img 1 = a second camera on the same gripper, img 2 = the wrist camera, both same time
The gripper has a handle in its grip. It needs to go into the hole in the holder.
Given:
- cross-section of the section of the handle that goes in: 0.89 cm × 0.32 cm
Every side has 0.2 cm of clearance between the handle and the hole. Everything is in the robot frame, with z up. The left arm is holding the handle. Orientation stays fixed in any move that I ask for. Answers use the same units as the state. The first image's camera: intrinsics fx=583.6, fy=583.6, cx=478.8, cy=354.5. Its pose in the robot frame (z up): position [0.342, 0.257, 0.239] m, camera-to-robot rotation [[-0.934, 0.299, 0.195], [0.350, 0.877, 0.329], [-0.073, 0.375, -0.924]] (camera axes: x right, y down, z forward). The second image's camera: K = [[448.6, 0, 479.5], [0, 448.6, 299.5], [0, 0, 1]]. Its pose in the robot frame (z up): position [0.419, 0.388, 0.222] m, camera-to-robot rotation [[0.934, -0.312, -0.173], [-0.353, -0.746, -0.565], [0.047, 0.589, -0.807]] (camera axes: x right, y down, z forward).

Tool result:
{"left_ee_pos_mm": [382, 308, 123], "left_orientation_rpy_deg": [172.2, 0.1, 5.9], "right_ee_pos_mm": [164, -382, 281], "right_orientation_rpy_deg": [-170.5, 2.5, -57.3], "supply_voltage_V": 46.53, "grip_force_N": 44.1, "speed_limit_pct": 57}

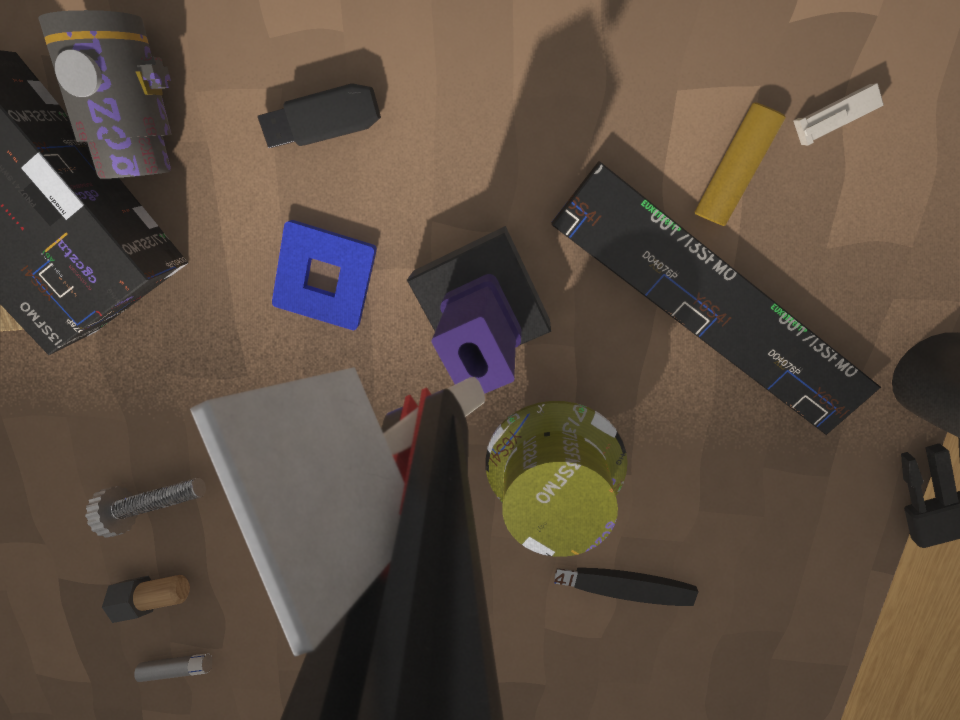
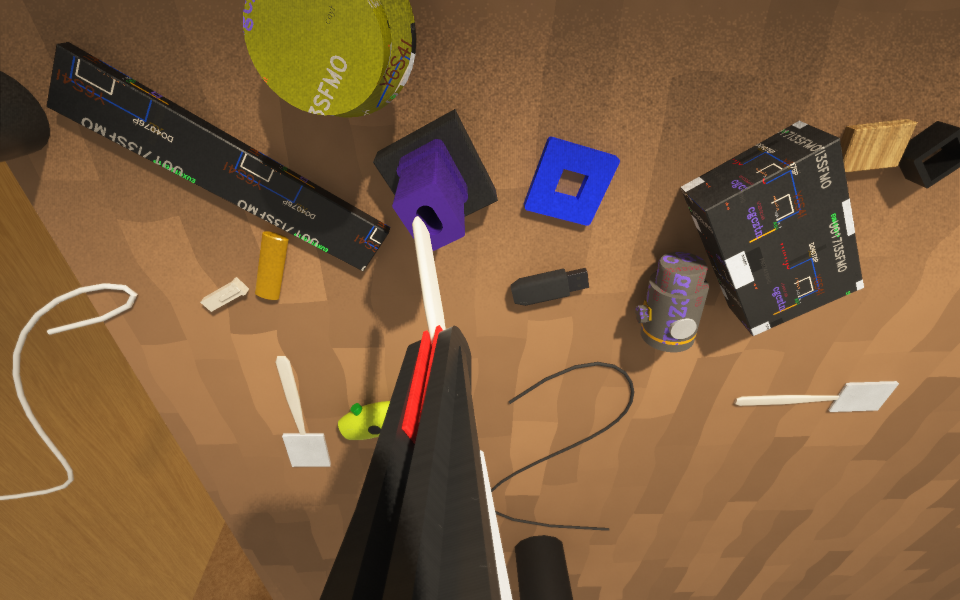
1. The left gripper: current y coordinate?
308
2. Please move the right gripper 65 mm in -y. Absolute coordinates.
[164, -447, 281]
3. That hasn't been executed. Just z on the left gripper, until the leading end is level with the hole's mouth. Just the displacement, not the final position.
[0, 0, -11]
